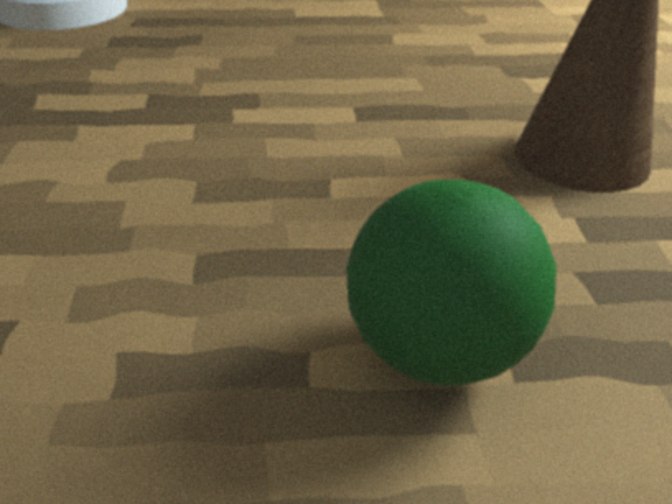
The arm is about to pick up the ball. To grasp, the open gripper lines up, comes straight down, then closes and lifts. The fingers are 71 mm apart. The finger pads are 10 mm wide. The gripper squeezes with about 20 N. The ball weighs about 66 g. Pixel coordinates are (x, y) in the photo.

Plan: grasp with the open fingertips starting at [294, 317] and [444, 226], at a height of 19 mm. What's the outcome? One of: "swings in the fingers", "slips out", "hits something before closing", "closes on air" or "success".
slips out
